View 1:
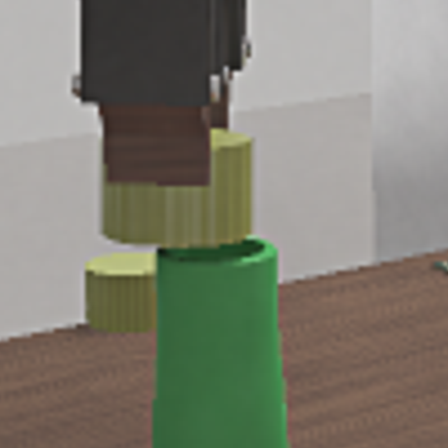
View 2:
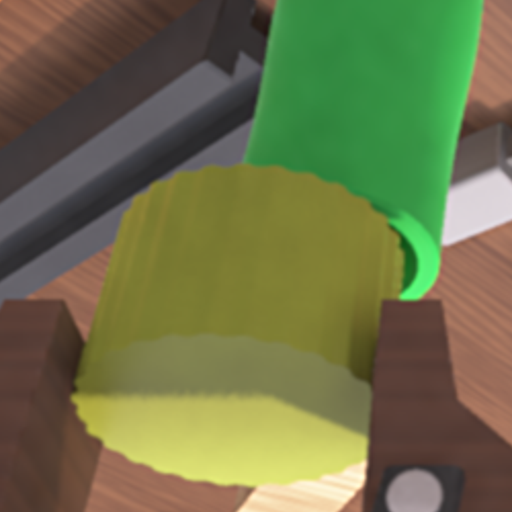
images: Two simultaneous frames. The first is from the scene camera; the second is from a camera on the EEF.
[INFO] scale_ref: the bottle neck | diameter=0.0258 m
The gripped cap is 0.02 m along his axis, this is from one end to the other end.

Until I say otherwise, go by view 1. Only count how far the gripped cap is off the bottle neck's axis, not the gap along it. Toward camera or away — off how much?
5.0 mm toward the camera.
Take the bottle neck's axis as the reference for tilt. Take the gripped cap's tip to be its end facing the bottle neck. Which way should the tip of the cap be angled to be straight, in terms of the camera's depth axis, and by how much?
Away from the camera, 3°
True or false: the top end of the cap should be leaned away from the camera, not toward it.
False
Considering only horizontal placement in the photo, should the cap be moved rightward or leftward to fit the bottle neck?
It should be moved rightward.
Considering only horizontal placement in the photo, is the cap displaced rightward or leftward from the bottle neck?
It's displaced leftward.
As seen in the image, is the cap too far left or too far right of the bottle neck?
Too far left
